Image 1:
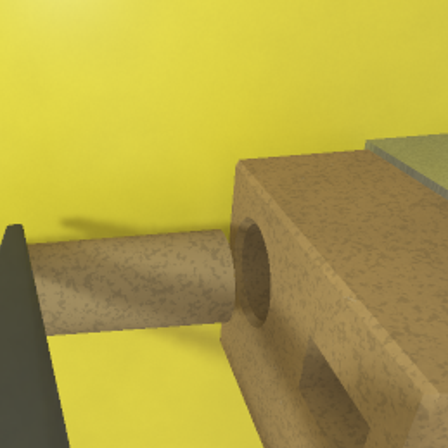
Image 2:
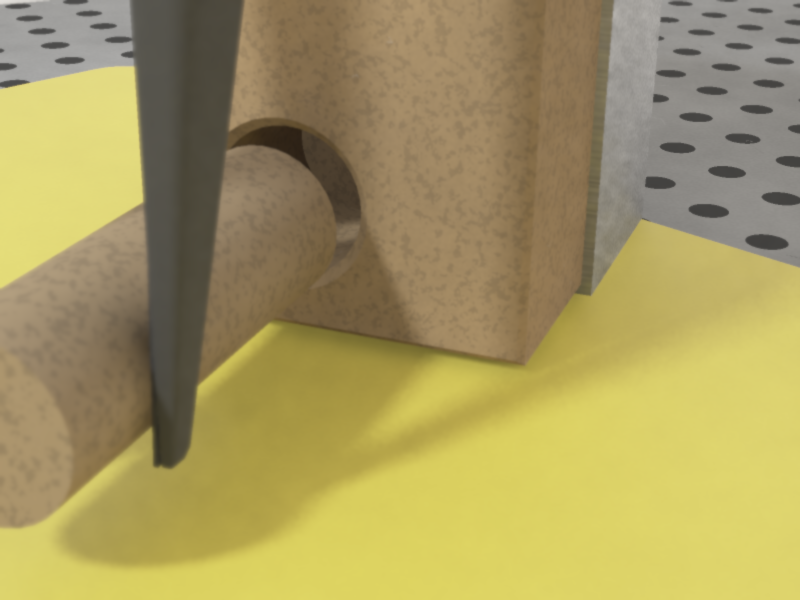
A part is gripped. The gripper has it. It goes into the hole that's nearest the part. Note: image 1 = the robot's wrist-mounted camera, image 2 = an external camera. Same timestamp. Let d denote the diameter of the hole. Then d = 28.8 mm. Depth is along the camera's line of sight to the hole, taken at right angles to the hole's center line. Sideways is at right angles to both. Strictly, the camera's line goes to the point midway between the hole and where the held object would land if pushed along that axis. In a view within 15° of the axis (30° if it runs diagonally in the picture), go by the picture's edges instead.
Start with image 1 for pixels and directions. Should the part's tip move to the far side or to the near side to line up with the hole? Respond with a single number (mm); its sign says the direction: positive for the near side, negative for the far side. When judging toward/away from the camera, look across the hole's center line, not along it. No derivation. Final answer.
0.3
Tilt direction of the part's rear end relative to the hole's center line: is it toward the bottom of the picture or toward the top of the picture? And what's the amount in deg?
0.0°
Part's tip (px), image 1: (221, 275)
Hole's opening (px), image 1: (250, 272)
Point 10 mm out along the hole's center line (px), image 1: (216, 275)
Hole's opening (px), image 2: (283, 205)
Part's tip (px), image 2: (264, 222)
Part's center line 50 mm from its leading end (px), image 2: (109, 335)
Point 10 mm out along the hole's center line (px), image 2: (258, 223)
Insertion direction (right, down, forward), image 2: [0.36, -0.38, 0.85]
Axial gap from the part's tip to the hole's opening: 8.6 mm
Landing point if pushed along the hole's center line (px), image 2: (285, 206)
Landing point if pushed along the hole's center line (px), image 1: (250, 273)
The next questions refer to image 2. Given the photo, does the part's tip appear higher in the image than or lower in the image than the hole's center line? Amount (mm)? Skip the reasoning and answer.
Lower, 0.3 mm
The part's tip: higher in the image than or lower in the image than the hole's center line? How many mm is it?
Lower, 0.3 mm
